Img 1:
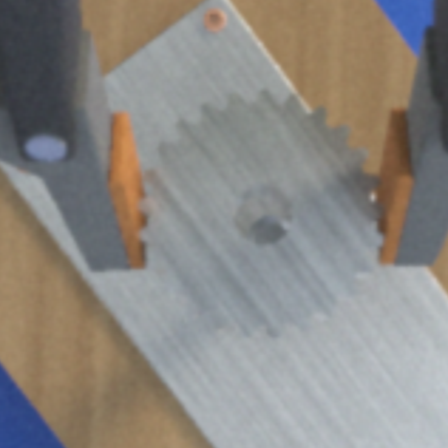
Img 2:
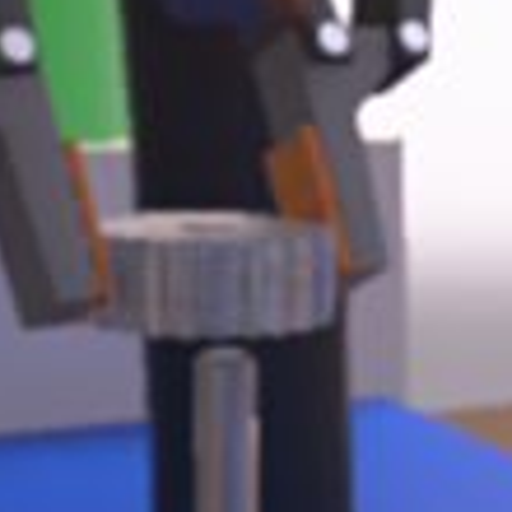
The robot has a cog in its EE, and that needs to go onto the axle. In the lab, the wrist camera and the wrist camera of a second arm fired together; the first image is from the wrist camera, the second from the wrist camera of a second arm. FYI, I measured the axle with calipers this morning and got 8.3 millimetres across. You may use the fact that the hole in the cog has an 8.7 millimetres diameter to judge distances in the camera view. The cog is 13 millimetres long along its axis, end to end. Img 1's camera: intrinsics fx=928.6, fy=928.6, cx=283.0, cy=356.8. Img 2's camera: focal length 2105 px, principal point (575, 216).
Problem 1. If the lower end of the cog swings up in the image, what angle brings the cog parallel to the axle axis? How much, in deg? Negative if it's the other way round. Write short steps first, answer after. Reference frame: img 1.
Lower end at (260, 224)
10 mm back along its center line: (262, 217)
If it were straight, that would be at (260, 216)
The difference has a component of 0.3 px down in the image
At about 6.74 px/mm, that's 0.3 / 6.74 = 0.0 mm
Its rear end leans asin(0.0 / 10) = 0° that way
Answer: 0
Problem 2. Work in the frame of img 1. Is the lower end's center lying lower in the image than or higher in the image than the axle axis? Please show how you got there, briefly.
Lower end at (260, 224), axle at (271, 239)
Gap along the axis ≈ 5.0 mm
Pushed straight on, it lands at (260, 227)
Its miss has a component of 11.4 px up in the image
Scale that way ≈ 6.08 px/mm
Offset = 11.4 / 6.08 = 1.9 mm
Answer: higher
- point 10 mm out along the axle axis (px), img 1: (272, 233)
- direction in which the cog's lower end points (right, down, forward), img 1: [-0.05, -0.04, 1.00]
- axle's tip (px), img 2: (224, 352)
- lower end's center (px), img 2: (205, 317)
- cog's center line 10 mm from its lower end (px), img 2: (206, 247)
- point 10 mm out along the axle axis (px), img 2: (222, 282)
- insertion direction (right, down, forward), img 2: [0.00, 0.99, 0.11]
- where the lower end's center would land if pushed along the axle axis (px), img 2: (206, 352)
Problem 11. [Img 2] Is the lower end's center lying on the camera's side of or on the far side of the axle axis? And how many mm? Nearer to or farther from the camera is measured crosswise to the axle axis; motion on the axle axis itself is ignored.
far side, 0.7 mm
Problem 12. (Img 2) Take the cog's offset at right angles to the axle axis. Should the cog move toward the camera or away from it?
toward
